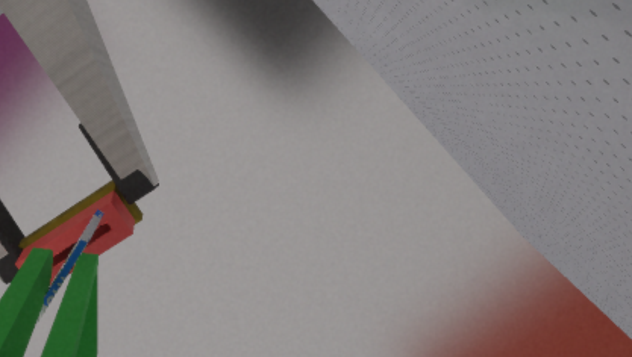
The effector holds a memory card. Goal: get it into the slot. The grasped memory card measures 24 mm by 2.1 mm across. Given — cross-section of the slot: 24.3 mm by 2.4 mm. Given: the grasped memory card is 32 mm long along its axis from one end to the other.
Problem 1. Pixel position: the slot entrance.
(73, 249)
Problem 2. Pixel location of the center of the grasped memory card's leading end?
(78, 246)
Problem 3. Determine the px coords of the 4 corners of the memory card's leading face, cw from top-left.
(97, 208), (104, 213), (60, 283), (53, 279)
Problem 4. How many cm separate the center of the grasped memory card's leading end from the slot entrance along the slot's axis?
0.05 cm
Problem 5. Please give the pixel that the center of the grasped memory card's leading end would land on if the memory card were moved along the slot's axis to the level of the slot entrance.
(78, 246)
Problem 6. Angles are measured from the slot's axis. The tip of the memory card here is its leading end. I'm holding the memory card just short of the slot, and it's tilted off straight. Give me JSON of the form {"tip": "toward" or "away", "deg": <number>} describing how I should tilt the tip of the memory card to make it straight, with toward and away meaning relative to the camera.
{"tip": "toward", "deg": 2.1}
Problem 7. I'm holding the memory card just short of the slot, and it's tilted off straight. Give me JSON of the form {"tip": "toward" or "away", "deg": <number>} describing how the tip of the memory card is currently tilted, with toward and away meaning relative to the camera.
{"tip": "away", "deg": 2.1}
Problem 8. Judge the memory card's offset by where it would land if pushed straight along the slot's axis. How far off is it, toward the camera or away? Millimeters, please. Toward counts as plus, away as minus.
+1.5 mm
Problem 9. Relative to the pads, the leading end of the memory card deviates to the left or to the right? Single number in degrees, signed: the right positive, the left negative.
2.3
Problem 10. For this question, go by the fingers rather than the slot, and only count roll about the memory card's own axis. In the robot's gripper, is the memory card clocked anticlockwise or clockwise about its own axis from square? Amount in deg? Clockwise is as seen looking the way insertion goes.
Clockwise, 26.2°
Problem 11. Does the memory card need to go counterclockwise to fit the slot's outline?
No
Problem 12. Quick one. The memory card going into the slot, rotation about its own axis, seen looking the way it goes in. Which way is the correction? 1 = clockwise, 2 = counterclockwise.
1
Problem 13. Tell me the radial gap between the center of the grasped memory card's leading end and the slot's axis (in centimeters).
0.19 cm
